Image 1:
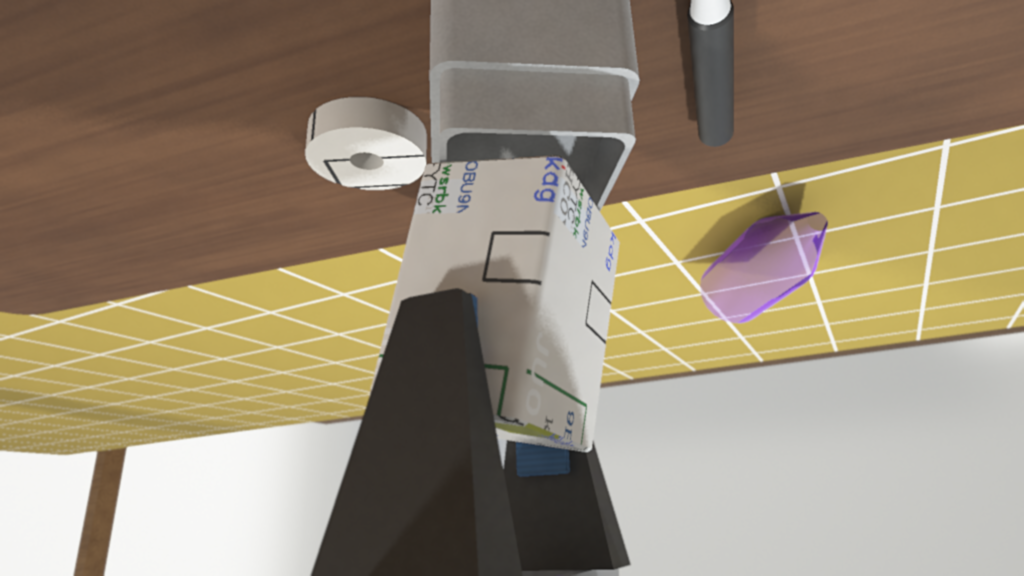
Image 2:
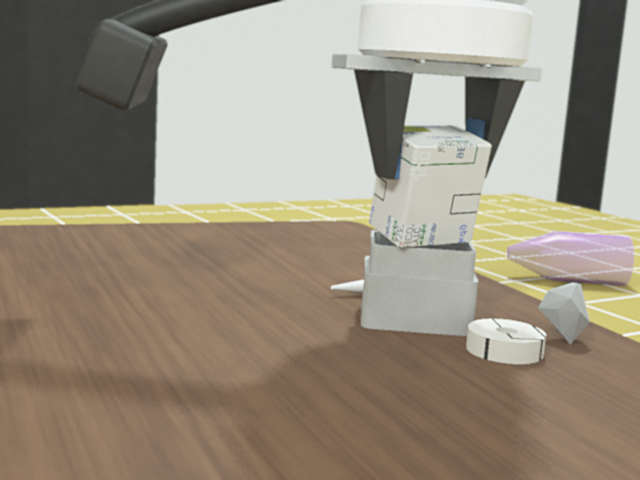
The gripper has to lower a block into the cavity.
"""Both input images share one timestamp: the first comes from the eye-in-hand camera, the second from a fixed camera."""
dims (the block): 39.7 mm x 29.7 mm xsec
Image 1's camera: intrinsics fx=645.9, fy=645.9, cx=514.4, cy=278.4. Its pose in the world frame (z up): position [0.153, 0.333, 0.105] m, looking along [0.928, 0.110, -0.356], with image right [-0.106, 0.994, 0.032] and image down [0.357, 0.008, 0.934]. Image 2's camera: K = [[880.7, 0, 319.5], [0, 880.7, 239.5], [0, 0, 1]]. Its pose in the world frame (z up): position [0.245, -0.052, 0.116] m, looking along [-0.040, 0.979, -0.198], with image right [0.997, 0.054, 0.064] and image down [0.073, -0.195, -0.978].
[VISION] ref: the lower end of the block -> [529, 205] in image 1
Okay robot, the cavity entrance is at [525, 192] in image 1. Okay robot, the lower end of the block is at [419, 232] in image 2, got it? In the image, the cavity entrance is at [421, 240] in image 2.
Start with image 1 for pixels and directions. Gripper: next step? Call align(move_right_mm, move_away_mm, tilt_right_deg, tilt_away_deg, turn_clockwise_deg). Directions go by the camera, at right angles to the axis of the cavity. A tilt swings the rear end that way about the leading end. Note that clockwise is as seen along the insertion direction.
align(-0.7, 1.2, 12, -3, 30)
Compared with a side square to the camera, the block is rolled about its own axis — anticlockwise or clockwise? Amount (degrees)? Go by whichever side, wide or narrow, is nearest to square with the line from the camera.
anticlockwise, 27 deg
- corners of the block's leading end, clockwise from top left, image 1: [426, 163], [561, 155], [618, 241], [506, 241]
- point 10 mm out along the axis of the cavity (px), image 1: [527, 234]
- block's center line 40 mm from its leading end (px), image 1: [494, 392]
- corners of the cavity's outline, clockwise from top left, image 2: [374, 230], [465, 237], [473, 252], [374, 244]
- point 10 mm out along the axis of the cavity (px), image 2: [423, 219]
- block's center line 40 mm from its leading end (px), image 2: [434, 150]
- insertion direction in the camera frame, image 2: [-0.06, 0.98, 0.20]
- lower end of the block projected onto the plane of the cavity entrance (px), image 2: [418, 240]
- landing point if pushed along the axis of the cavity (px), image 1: [528, 189]
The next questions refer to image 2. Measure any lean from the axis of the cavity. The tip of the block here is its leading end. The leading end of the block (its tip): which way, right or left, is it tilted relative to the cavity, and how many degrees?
Left, 5°
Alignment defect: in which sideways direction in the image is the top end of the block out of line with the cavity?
Right
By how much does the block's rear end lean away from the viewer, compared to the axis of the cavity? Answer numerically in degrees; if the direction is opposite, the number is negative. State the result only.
-11
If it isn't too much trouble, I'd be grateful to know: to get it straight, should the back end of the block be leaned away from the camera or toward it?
Away
